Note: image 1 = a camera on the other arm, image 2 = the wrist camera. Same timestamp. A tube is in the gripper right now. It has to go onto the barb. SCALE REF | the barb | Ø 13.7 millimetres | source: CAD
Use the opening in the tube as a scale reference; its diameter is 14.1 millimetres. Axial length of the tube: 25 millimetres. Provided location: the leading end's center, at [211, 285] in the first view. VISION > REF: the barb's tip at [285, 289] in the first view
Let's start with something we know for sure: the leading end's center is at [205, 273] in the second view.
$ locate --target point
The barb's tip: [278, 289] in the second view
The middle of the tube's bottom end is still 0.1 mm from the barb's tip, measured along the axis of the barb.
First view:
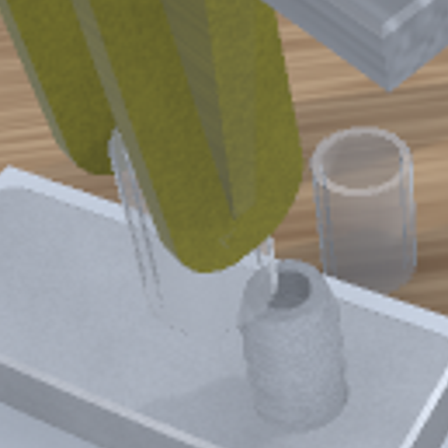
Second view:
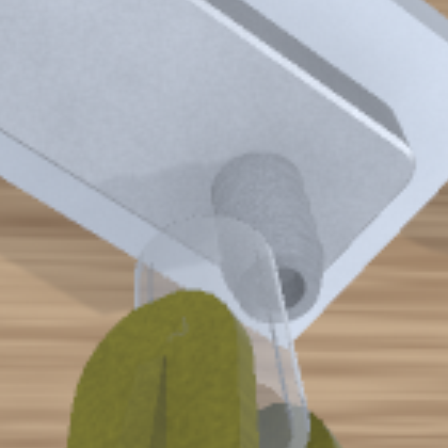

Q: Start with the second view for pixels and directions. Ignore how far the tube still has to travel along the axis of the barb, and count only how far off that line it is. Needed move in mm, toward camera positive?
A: -4.5 mm
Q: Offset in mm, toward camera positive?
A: 4.5 mm
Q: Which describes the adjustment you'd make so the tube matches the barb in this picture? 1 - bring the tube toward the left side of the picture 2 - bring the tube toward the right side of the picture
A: 2
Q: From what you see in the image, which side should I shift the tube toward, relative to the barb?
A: The right
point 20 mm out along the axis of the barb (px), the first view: [268, 175]
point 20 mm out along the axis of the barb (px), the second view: [305, 410]
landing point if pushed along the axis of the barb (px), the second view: [205, 272]
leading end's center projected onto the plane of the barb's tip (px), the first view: [211, 285]
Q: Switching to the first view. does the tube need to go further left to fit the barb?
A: no
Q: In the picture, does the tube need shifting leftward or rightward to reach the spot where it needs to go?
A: It needs shifting rightward.
